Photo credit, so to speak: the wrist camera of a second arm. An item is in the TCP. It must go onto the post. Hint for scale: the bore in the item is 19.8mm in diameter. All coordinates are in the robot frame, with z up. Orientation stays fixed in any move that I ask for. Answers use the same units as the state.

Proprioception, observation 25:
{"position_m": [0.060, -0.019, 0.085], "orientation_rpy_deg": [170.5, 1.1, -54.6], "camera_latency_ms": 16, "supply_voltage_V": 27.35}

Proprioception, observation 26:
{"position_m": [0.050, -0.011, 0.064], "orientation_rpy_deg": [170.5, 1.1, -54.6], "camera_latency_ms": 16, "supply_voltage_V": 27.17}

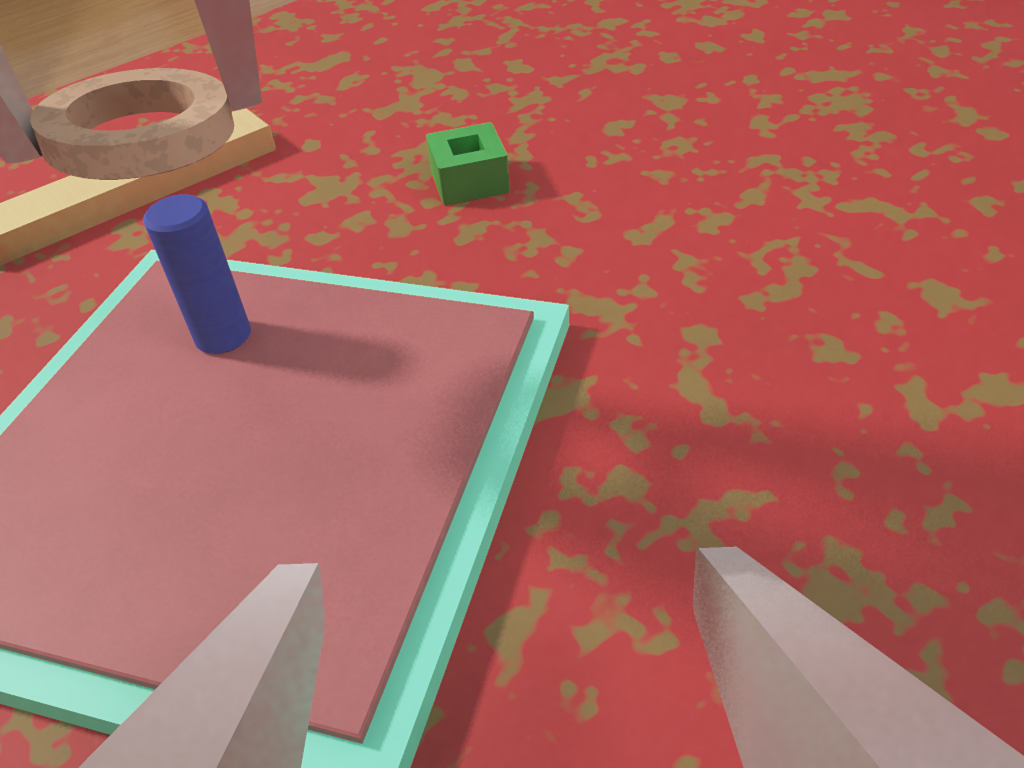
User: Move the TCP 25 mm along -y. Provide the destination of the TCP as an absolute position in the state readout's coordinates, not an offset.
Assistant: [0.050, -0.036, 0.064]

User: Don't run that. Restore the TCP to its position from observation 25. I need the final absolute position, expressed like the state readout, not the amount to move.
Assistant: [0.060, -0.019, 0.085]

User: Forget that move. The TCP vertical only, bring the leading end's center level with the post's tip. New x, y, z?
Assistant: [0.050, -0.011, 0.043]
